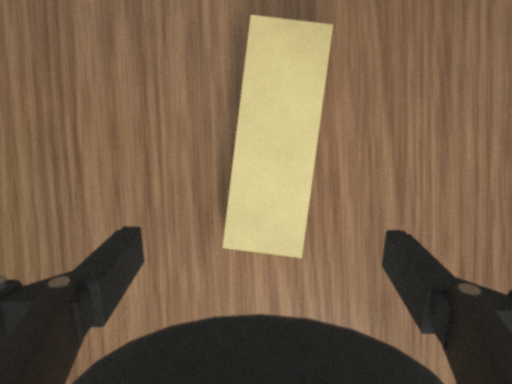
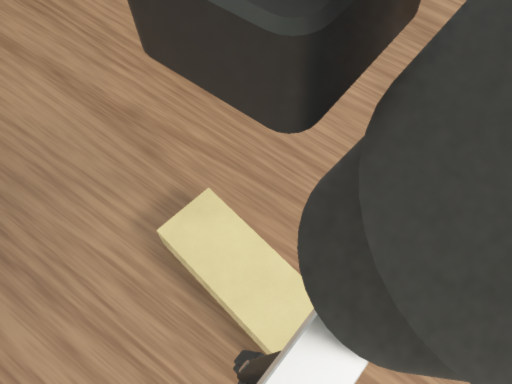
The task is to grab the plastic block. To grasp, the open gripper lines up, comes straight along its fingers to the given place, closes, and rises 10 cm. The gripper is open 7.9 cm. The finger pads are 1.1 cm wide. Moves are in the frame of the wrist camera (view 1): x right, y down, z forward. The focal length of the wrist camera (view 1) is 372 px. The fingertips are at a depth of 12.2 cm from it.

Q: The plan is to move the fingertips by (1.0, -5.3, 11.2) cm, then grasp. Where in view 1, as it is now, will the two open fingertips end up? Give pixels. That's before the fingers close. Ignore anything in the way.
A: (212, 136) and (338, 137)

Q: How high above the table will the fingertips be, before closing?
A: 0.9 cm

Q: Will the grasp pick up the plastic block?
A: Yes.

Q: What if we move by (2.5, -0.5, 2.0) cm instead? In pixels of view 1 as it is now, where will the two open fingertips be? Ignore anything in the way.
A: (222, 223) and (429, 226)

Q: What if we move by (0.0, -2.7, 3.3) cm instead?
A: (167, 168) and (356, 170)

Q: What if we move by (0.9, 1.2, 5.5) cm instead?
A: (196, 253) and (362, 255)

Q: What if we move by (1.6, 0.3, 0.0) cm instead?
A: (190, 254) and (431, 258)
